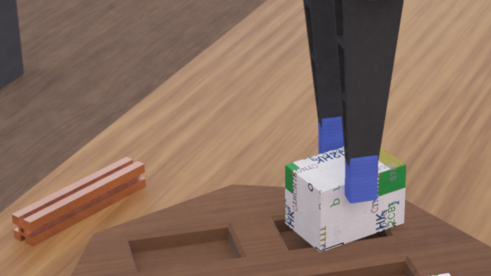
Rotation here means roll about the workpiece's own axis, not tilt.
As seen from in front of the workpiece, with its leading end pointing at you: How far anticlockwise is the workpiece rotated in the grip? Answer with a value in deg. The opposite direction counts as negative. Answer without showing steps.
-18
